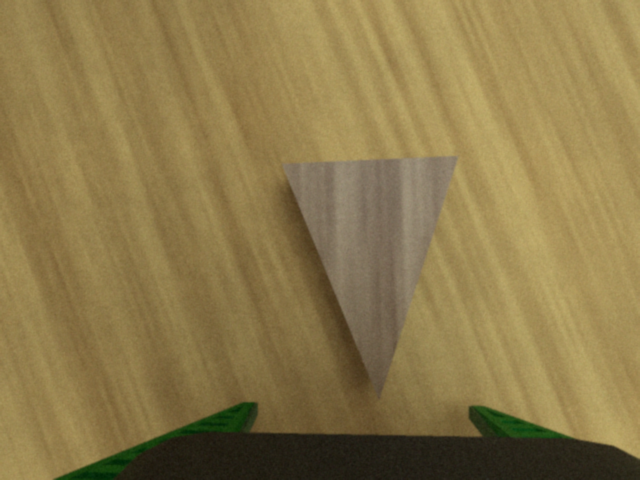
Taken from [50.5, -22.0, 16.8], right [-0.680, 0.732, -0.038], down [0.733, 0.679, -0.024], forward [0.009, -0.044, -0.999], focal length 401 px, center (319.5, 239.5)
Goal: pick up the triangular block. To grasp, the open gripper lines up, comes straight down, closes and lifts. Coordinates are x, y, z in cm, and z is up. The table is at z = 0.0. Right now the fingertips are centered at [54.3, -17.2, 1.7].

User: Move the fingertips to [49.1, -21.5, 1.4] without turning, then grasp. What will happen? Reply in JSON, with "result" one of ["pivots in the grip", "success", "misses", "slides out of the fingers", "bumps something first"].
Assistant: {"result": "success"}

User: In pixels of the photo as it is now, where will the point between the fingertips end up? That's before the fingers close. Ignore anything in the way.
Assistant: [372, 230]
